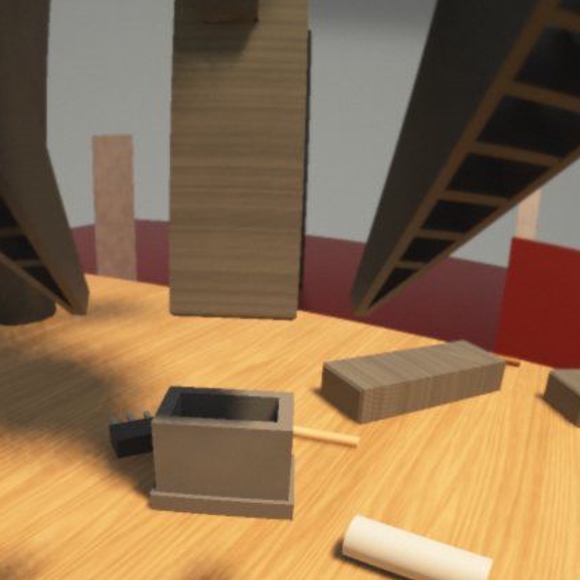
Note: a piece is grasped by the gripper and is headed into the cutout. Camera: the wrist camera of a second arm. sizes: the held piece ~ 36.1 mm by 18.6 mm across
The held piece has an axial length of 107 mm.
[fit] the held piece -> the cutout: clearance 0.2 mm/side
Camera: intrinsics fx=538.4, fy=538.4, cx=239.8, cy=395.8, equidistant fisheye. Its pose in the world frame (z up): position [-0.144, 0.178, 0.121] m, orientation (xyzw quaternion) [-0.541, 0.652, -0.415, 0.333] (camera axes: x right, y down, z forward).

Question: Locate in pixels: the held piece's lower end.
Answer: (234, 312)
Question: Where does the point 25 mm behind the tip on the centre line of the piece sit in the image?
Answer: (236, 228)
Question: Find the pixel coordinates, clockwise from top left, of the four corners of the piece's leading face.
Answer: (183, 304), (290, 308), (292, 320), (174, 316)
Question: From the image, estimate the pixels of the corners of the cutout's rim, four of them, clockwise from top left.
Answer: (180, 392), (279, 397), (277, 422), (170, 416)
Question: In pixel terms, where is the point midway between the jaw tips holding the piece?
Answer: (233, 29)
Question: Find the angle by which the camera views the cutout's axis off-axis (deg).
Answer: 63
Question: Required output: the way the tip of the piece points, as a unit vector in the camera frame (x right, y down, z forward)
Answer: [-0.03, 0.93, 0.37]
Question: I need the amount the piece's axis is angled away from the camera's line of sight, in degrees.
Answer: 77
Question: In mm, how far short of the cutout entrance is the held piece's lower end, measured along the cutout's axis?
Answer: 39.0 mm
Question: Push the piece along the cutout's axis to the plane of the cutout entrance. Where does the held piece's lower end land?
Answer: (233, 426)
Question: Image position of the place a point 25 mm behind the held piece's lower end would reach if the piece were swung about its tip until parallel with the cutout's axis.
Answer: (235, 229)
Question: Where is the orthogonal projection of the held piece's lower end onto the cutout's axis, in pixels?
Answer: (227, 299)
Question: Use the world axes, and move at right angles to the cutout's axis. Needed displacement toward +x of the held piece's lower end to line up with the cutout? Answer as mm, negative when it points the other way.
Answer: 14.9
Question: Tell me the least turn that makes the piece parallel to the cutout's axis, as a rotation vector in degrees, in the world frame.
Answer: [-1, -4, 0]
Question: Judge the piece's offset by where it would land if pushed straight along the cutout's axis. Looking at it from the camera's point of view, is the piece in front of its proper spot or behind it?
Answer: front
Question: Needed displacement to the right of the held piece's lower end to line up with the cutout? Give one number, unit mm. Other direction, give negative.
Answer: -2.4
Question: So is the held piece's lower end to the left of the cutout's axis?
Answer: no
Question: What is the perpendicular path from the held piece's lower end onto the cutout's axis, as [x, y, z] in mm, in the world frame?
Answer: [14.9, -0.2, 0.0]
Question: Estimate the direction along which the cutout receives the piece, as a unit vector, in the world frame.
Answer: [0.00, 0.00, -1.00]
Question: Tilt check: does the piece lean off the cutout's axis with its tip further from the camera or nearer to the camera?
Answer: nearer
